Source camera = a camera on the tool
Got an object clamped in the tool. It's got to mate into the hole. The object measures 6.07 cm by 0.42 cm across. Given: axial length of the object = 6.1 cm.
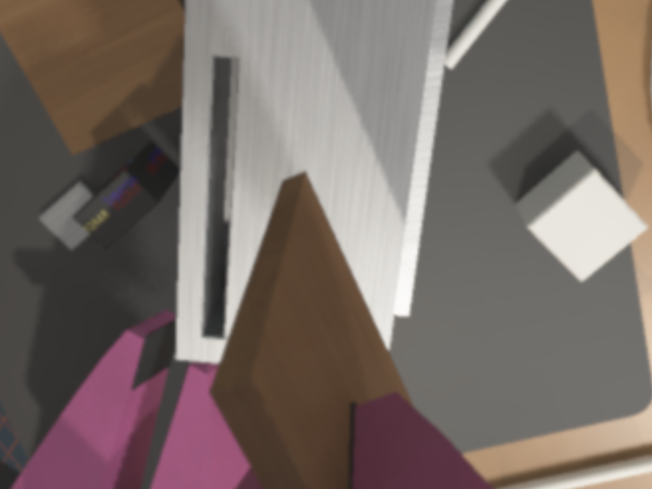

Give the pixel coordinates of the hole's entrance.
(218, 207)
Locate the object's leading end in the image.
(366, 330)
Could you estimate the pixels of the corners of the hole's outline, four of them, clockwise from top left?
(213, 56), (237, 59), (223, 338), (202, 336)
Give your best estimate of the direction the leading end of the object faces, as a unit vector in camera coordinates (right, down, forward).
[0.02, -0.35, 0.93]
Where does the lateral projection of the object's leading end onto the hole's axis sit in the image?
(187, 271)
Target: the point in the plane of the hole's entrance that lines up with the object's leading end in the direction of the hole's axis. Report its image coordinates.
(365, 256)
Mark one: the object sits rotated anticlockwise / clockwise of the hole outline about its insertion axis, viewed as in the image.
anticlockwise
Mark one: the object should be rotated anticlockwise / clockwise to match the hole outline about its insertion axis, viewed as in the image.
clockwise
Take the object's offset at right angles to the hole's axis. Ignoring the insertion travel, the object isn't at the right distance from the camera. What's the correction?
Bring it closer to the camera.
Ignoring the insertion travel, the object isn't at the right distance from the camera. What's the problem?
It's too far from the camera.
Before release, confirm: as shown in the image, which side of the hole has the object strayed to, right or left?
Right
